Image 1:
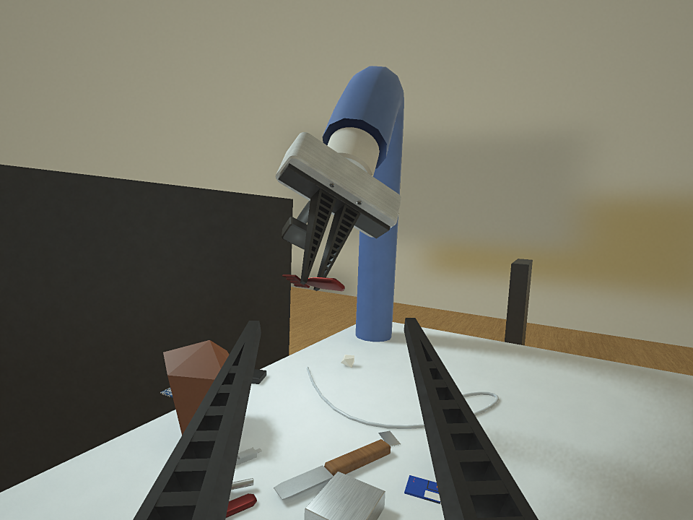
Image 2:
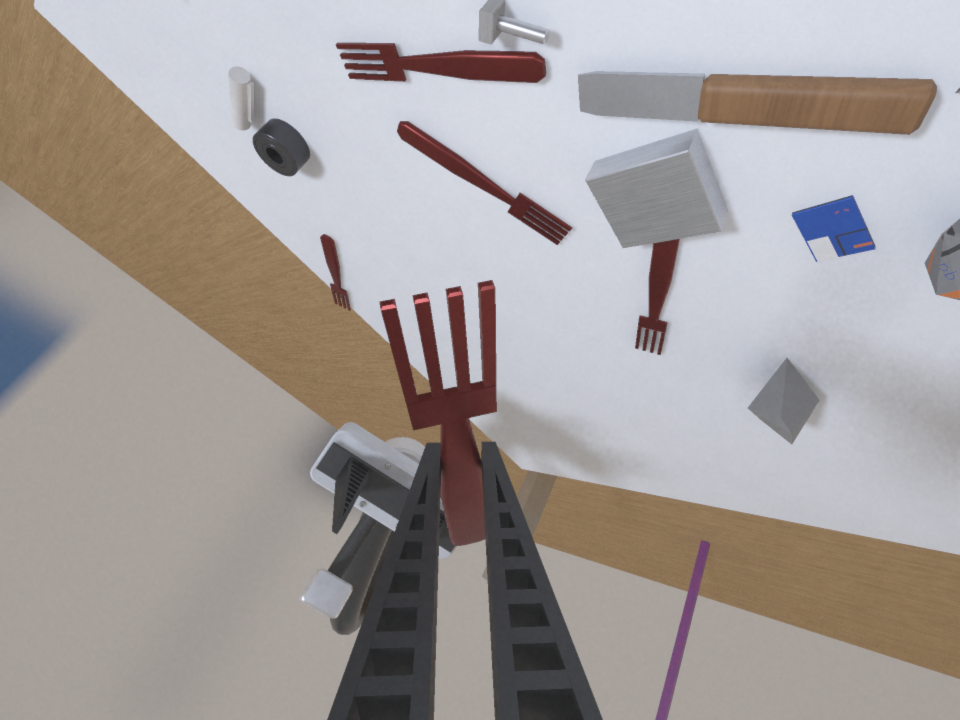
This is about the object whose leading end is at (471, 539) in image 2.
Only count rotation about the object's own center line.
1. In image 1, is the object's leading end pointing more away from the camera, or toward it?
toward
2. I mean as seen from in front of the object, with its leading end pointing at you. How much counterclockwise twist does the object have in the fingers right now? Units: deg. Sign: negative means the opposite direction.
-12
